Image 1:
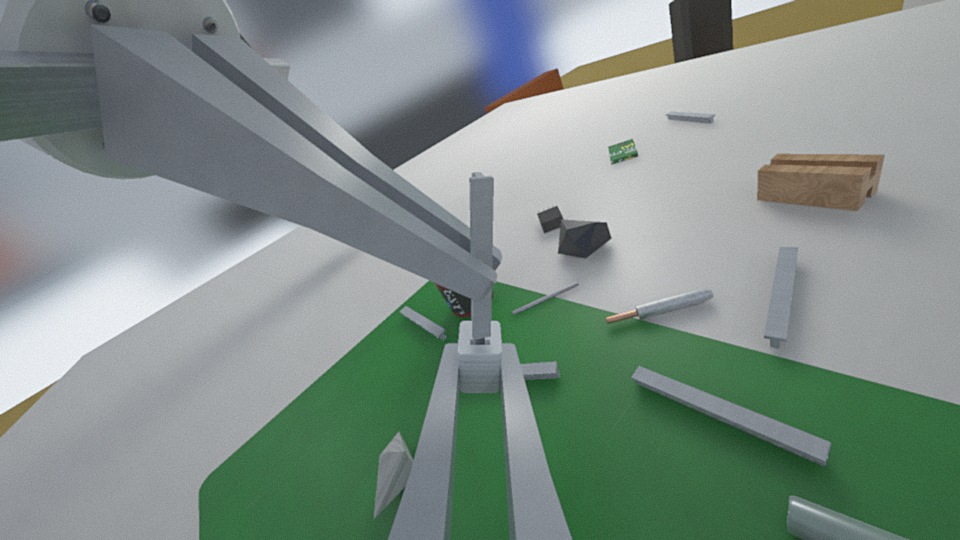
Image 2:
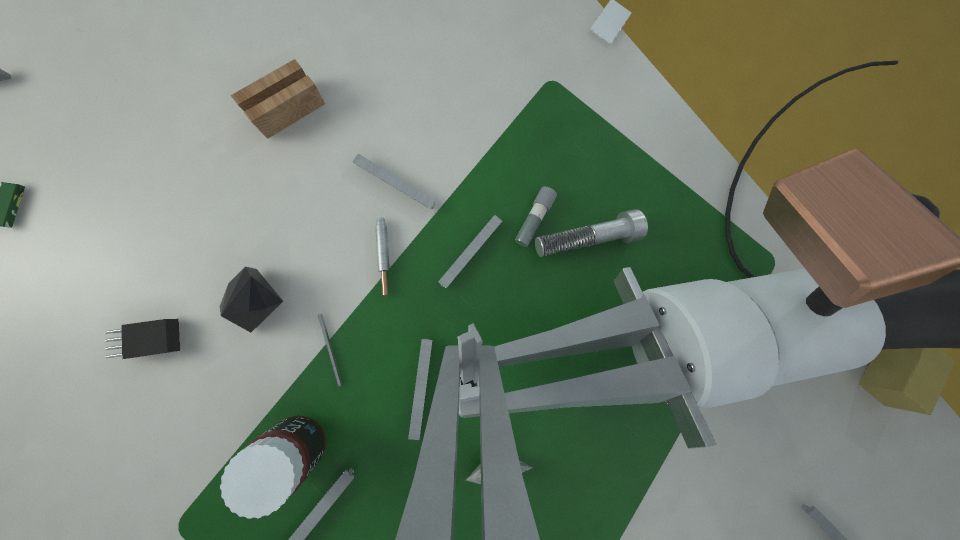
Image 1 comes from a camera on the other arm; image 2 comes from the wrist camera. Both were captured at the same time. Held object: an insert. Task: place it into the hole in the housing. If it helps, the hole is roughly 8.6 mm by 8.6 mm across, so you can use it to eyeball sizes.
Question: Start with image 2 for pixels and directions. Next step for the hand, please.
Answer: Turn the insert 16 degrees clockwise, as seen from its back end. Then slide it straight in.
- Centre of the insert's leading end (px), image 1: (479, 332)
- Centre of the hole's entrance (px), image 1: (480, 337)
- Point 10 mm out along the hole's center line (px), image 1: (480, 319)
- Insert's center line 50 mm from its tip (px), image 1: (479, 224)
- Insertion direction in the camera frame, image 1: [0.00, 0.86, 0.52]
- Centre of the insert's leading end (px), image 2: (468, 378)
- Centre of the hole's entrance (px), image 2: (468, 379)
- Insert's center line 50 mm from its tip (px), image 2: (468, 350)
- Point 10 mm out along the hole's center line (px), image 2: (468, 375)
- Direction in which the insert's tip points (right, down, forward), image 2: [-0.03, 0.51, 0.86]
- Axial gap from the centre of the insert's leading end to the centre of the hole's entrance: 0.003 m
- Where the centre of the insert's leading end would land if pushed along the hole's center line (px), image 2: (468, 379)
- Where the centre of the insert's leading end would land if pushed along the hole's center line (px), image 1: (479, 338)
